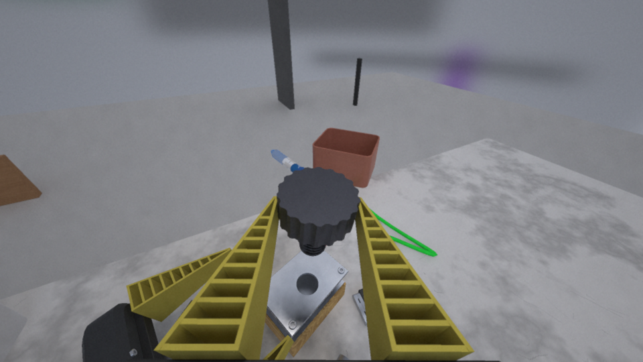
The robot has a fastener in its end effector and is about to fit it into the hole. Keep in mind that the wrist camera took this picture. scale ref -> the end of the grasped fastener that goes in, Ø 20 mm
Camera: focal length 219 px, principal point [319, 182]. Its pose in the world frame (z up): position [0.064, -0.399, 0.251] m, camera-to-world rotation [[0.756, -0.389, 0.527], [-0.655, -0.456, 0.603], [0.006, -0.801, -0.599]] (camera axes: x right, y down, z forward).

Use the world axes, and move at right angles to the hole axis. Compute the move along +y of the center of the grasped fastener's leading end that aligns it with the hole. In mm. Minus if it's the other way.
-0.1

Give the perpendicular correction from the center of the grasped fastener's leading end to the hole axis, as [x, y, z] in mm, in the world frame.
[0.1, -0.1, 0.0]

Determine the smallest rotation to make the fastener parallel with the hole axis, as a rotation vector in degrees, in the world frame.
[0, 0, 0]

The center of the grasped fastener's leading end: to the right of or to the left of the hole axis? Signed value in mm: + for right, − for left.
-0.1

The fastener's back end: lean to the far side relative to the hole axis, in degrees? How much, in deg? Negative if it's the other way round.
0

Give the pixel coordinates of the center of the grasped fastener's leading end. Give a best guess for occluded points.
[312, 244]

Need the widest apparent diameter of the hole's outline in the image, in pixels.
23 px

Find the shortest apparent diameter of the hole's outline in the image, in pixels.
22 px

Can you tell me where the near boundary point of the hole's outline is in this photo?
[306, 295]

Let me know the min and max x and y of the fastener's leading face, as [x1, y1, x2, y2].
[300, 234, 324, 255]

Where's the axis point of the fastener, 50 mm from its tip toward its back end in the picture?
[318, 196]

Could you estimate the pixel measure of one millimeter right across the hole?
1.1

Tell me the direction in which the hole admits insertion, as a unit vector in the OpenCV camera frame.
[-0.09, 0.75, 0.66]

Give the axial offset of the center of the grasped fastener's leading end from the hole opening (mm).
64.9 mm

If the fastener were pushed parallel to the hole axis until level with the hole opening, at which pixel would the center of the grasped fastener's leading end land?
[307, 283]
